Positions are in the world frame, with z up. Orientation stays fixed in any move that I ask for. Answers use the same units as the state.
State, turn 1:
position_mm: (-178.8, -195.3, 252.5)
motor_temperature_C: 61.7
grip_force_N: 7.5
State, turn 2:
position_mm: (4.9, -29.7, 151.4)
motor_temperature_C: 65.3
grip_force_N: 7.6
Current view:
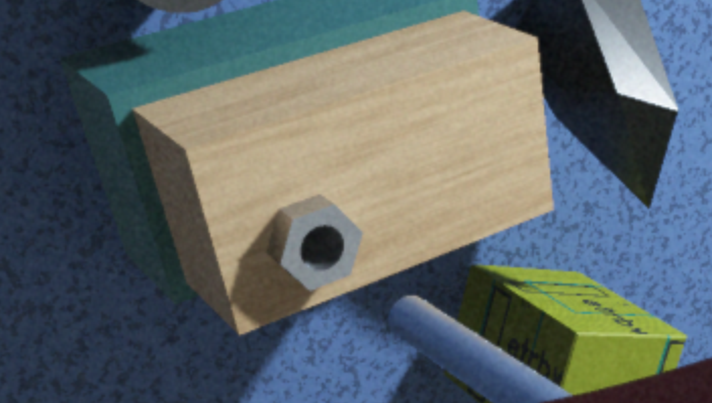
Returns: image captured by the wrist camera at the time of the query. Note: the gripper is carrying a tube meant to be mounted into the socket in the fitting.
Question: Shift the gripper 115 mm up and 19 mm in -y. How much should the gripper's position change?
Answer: (0.0, -19.0, 115.0)

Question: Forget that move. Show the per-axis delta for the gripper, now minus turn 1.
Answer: (183.7, 165.6, -101.1)
